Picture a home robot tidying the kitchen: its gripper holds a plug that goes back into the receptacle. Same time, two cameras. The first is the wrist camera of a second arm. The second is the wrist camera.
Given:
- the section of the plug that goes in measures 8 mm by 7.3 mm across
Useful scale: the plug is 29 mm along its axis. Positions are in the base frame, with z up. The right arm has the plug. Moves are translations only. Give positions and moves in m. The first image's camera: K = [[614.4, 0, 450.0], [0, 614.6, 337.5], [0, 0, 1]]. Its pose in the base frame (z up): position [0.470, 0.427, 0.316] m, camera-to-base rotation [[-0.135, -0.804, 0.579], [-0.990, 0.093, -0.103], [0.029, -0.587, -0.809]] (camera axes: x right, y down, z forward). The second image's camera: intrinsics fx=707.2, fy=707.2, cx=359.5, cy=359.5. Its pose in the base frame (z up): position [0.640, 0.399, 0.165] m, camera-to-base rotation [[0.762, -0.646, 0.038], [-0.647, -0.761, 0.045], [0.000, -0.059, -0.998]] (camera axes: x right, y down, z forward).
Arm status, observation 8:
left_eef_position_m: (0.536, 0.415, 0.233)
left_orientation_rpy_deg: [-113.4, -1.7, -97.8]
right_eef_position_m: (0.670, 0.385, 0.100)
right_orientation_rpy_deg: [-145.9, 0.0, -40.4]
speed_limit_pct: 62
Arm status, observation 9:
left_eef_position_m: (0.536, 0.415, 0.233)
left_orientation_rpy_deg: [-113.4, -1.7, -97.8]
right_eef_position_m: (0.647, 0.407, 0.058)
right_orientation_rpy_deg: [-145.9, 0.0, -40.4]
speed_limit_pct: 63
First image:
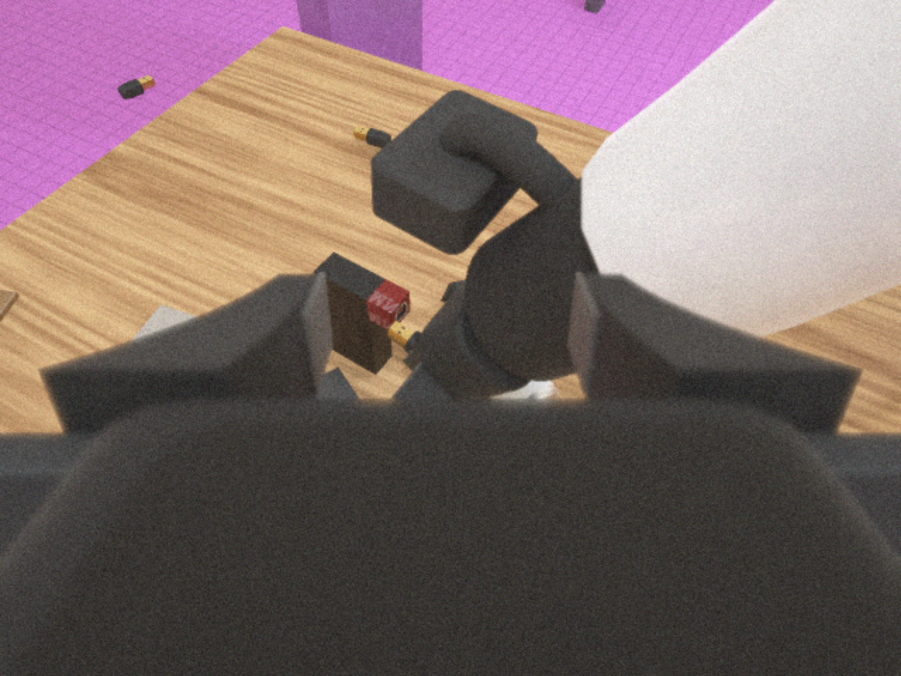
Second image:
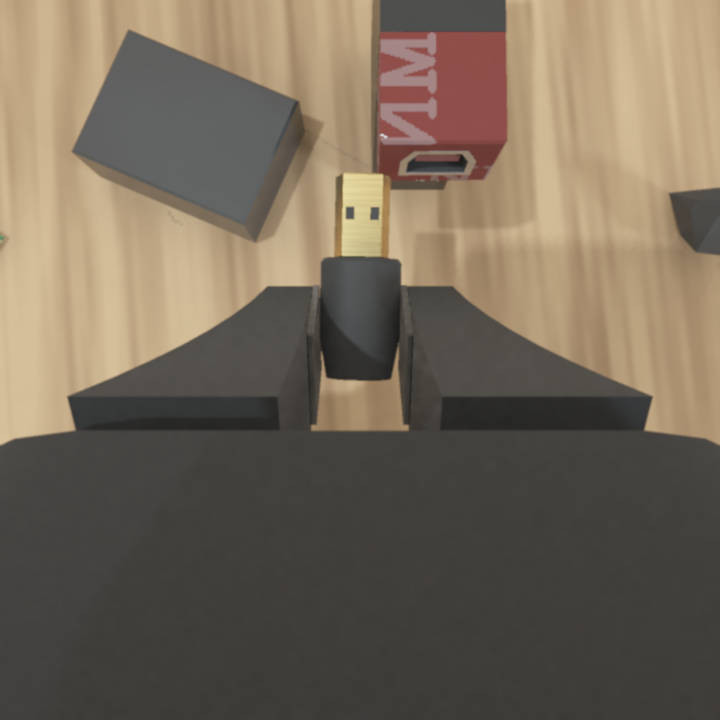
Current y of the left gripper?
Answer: 0.415 m
